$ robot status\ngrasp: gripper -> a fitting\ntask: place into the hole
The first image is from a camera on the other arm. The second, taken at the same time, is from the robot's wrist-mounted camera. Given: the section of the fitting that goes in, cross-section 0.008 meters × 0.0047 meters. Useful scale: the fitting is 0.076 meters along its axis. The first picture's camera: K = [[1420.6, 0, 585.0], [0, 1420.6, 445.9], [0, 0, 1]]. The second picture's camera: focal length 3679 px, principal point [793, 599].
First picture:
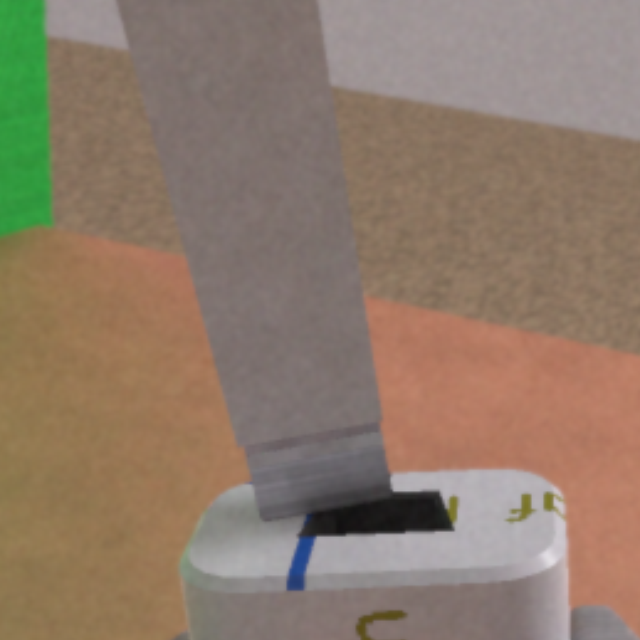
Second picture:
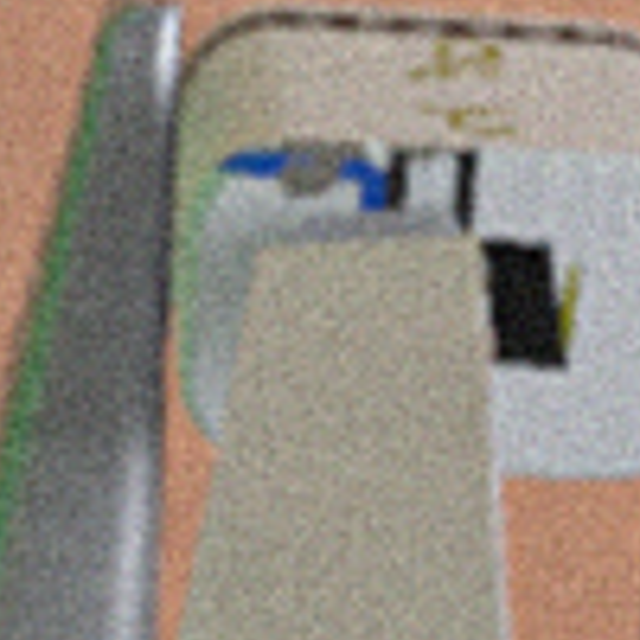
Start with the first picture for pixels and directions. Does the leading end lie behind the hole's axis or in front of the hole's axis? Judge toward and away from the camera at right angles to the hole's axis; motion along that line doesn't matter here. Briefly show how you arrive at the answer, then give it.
The first picture: leading end at [326, 494], hole at [380, 512]
The second picture: leading end at [382, 262], hole at [462, 302]
Let g be the gap along the axis, d the offset away from the first picture's camera, and s the offset to the right in the first picture
s ≈ -3.1 mm
In the first picture it looks 1.4 mm out along the axis: 0.9 g + 0.43 d + 0.01 s = 1.4
In the second picture it looks -2.2 mm out along the axis: 0.43 g - 0.9 d + 0.09 s = -2.2
Solving: g = 0.5 mm, d = 2.4 mm
Answer: behind
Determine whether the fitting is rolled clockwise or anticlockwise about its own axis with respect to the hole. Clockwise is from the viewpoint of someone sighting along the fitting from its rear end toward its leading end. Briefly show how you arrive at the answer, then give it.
Across its leading end, its midline runs from [263, 506] to [389, 482]
Matched to the hole, that would run from [264, 502] to [389, 487]
So it's rolled about 9° anticlockwise
Answer: anticlockwise
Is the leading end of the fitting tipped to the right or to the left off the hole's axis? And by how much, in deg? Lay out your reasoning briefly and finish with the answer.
Leading end at [326, 494]
20 mm back along its center line: [259, 177]
If it were straight, that would be at [292, 172]
The difference has a component of 32.6 px to the left
At about 18.18 px/mm, that's 32.6 / 18.18 = 1.8 mm
Its rear end leans asin(1.8 / 20) = 5° that way, so its leading end points to the right
Answer: 5 degrees right
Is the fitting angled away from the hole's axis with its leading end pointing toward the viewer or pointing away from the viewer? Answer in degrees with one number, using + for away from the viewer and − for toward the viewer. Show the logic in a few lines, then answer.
Leading end at [326, 494]
20 mm back along its center line: [259, 177]
If it were straight, that would be at [292, 172]
The difference has a component of 1.0 px toward the viewer
At about 3.72 px/mm, that's 1.0 / 3.72 = 0.3 mm
Its rear end leans asin(0.3 / 20) = 1° that way, so its leading end points away from the viewer
Answer: 1
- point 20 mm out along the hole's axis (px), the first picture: [350, 186]
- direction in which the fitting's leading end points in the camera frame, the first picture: [0.11, 0.90, 0.42]
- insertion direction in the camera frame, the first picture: [0.03, 0.92, 0.39]
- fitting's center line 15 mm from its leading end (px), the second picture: [371, 437]
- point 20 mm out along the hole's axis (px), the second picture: [507, 535]
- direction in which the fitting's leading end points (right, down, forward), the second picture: [-0.07, -0.51, 0.86]
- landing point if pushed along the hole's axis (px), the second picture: [381, 256]
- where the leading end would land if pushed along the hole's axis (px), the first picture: [327, 502]
